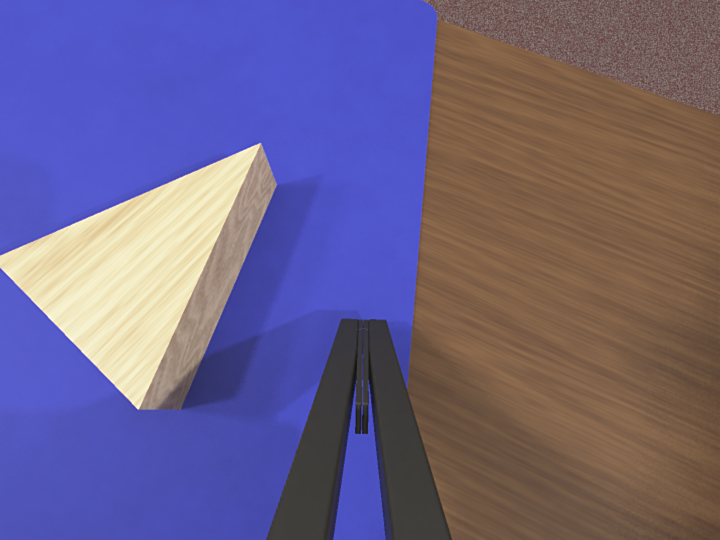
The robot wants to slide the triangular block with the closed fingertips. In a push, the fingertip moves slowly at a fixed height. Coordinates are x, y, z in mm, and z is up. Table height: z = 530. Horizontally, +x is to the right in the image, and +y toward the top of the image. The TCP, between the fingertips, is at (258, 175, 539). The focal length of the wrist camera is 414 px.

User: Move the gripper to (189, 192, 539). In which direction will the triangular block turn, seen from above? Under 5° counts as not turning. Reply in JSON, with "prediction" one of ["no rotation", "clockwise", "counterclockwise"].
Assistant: {"prediction": "no rotation"}

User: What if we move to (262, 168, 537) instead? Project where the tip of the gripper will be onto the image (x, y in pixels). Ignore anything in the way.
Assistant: (373, 353)

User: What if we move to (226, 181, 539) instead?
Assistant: (274, 316)

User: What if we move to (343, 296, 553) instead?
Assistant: (564, 38)
